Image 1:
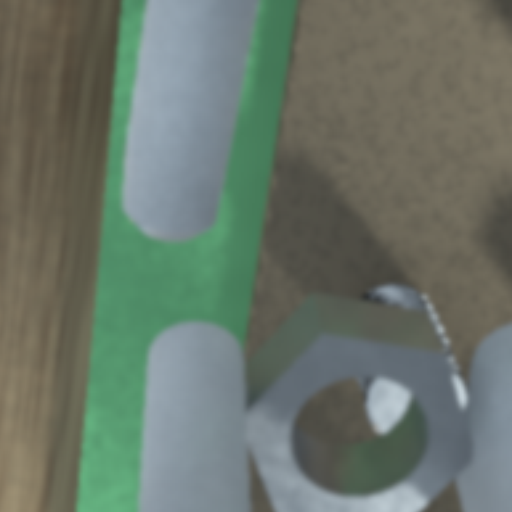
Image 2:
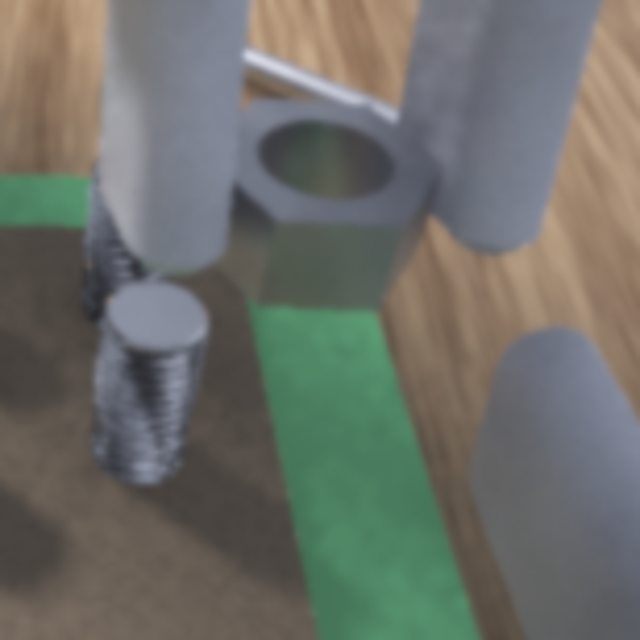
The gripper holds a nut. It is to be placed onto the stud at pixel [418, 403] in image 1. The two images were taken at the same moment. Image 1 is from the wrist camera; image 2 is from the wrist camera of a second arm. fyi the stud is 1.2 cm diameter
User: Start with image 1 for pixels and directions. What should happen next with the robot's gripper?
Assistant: Move the nut 7 mm right and 13 mm farther from the camera. Then guide it straight on.
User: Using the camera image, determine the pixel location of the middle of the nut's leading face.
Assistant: [347, 389]
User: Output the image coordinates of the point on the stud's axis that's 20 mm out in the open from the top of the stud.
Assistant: [450, 493]
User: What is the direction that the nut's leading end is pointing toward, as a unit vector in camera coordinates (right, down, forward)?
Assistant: [0.00, -0.45, 0.89]
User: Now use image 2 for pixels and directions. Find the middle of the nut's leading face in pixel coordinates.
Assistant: [303, 246]
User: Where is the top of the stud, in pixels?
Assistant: [156, 313]
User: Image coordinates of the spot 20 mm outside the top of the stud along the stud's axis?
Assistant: [178, 164]
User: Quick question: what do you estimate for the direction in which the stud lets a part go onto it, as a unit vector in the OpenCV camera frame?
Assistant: [-0.06, 0.69, 0.72]
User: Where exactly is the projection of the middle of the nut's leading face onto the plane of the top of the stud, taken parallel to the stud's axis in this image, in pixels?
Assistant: [272, 369]
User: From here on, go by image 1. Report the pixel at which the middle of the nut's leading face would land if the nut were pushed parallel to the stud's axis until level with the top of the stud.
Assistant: [330, 322]
